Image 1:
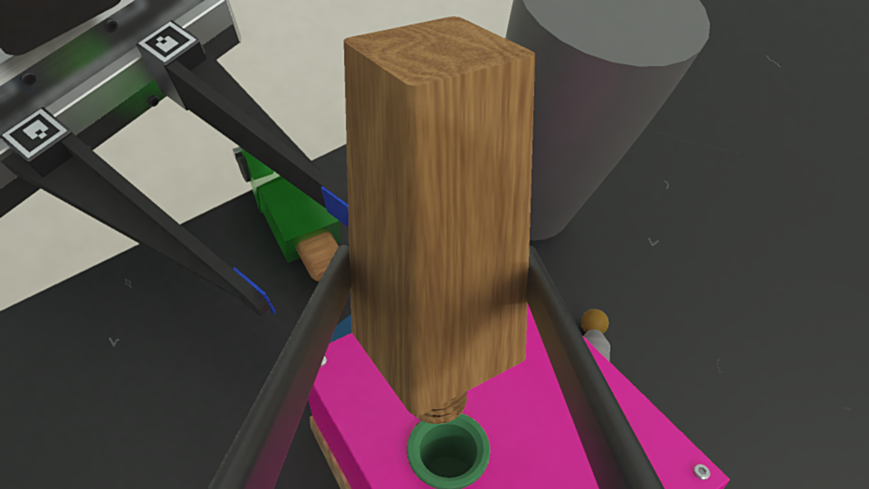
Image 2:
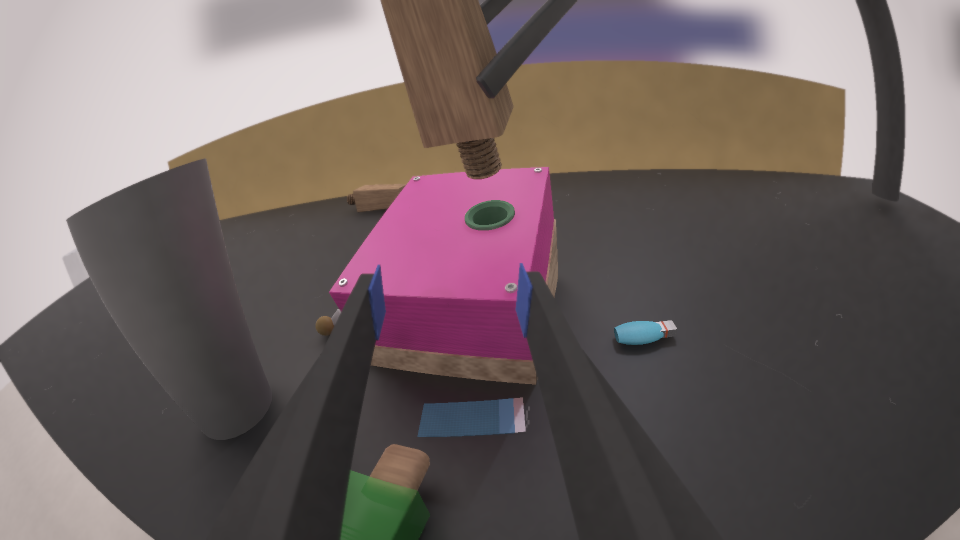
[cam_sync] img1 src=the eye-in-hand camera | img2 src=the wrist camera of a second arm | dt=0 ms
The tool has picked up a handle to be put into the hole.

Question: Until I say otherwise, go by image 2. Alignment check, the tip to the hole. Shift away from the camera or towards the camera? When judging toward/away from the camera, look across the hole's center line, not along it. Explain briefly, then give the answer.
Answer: Image 2: tip at [484, 170], hole at [489, 212]
Image 1: tip at [436, 399], hole at [448, 447]
Let g be the gap along the axis, d the offset away from image 2's camera, and s the offset to the right in image 2
s ≈ 1.7 mm
In image 2 it looks 18.2 mm out along the axis: 0.85 g + 0.52 d = 18.2
In image 1 it looks 11.5 mm out along the axis: 0.48 g - 0.53 d - 0.7 s = 11.5
Solving: g = 23.2 mm, d = -2.9 mm
Final answer: Away

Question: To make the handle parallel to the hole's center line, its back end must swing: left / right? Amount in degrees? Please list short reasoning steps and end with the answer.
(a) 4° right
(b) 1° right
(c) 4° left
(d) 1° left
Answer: Tip at [484, 170]
50 mm back along its center line: [449, 58]
If it were straight, that would be at [458, 55]
The difference has a component of 9.4 px left
At about 2.73 px/mm, that's 9.4 / 2.73 = 3.4 mm
Its back end leans asin(3.4 / 50) = 4° that way, so its tip points right
Final answer: a

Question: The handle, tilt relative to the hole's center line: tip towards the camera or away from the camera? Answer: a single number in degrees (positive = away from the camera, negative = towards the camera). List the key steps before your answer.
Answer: If it were straight, the handle would be seen about 65° from end-on
It's seen about 62° from end-on
Its back end leans 65 - 62 = 3° towards the camera, so its tip points away from the camera
Final answer: 3

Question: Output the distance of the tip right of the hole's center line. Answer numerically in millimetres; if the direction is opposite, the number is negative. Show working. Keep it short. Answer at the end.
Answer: Tip at [484, 170], hole at [489, 212]
Gap along the axis ≈ 23.2 mm
Pushed straight in, it lands at [493, 215]
Its miss has a component of 3.6 px right
Scale that way ≈ 2.17 px/mm
Offset = 3.6 / 2.17 = 1.7 mm
Final answer: 1.7
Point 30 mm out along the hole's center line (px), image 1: [450, 387]
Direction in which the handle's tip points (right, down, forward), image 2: [0.25, 0.69, 0.68]
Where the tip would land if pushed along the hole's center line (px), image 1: [436, 445]

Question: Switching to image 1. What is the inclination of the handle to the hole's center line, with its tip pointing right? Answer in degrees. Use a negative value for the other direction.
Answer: 0
